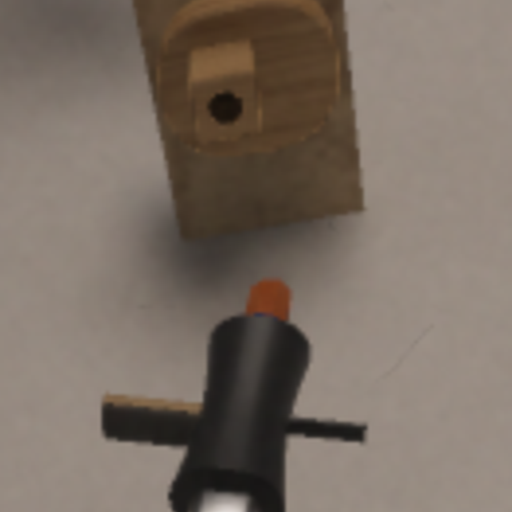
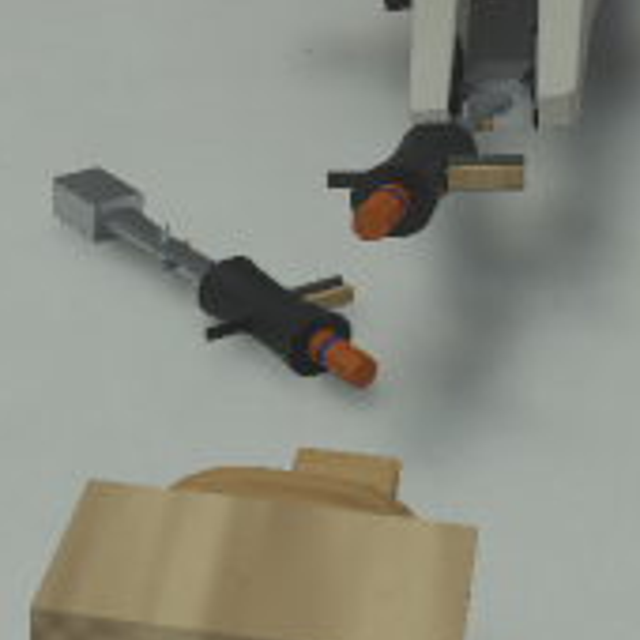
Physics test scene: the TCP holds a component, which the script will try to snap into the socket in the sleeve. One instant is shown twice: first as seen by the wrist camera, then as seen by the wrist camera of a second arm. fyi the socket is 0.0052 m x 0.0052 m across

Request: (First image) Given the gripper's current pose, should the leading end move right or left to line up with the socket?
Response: left
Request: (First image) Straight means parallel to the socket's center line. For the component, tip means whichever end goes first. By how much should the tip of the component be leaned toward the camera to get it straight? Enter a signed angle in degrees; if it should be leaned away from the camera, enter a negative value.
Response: -6°
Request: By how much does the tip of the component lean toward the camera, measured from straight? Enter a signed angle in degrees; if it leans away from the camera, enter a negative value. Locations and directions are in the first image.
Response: 6°
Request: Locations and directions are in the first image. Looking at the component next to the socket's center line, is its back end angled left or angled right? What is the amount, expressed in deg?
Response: left, 10°
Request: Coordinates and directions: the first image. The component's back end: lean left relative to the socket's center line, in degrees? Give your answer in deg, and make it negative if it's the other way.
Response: 10
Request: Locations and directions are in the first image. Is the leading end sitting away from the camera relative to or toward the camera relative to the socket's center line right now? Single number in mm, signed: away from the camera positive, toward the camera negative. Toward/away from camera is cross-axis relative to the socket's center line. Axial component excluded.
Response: -2.7
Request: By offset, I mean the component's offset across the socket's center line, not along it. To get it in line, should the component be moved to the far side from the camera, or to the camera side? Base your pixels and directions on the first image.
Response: To the far side from the camera, 2.7 mm.
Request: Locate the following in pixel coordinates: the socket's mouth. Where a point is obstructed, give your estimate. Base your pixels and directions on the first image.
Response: [225, 108]
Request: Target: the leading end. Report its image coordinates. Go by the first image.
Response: [271, 295]
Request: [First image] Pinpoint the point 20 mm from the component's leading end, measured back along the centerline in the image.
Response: [247, 406]
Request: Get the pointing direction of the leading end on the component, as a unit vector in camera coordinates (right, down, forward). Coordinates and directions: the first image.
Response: [0.19, -0.71, 0.68]
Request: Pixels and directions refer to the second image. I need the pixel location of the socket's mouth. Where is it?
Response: [345, 495]
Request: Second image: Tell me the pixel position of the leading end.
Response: [369, 224]
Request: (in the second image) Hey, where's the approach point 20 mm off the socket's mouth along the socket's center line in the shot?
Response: [367, 406]
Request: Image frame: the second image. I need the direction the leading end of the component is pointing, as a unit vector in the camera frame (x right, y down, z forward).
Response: [-0.39, 0.42, -0.82]
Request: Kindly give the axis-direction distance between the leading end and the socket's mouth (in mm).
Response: 65.5 mm
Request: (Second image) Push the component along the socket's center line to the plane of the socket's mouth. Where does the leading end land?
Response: [297, 471]
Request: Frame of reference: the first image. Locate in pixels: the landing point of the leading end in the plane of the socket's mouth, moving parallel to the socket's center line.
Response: [255, 90]
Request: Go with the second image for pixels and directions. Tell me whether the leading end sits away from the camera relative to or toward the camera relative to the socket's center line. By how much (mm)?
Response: toward, 1.4 mm
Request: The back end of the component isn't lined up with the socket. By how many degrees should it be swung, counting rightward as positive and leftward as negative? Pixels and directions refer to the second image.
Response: -11°
